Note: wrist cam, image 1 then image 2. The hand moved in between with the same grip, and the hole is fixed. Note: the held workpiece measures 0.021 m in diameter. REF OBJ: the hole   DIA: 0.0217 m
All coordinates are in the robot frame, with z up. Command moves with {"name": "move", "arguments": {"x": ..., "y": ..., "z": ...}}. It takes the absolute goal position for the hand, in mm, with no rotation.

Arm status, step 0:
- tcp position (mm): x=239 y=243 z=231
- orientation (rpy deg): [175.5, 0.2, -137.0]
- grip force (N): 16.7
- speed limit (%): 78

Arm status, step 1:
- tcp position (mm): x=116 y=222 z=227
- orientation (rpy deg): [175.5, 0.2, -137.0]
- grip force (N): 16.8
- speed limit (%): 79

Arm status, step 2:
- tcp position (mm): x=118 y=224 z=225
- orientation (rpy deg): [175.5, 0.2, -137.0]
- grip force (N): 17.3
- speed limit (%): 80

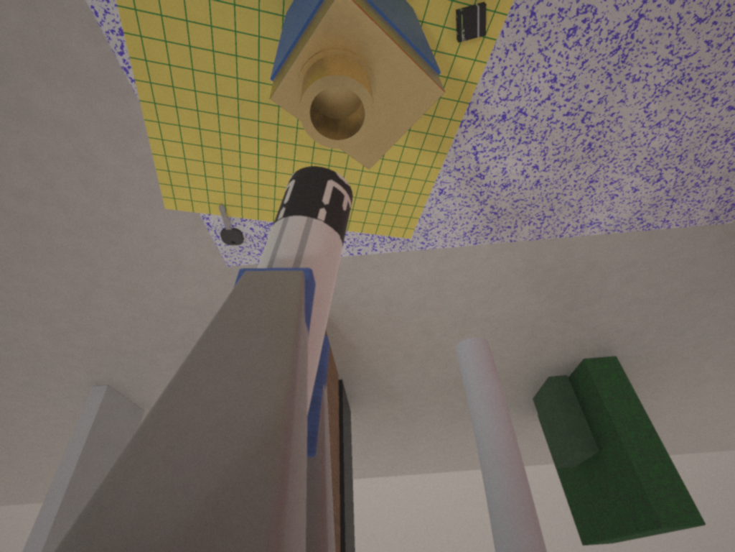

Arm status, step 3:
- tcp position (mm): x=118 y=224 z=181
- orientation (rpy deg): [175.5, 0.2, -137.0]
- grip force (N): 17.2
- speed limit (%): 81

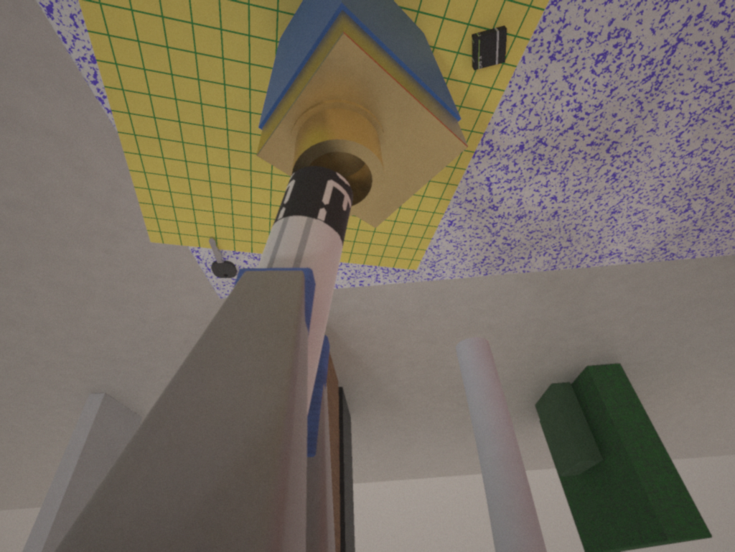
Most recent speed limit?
81%
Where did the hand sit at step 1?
x=116 y=222 z=227
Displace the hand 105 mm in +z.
{"name": "move", "arguments": {"x": 118, "y": 224, "z": 286}}
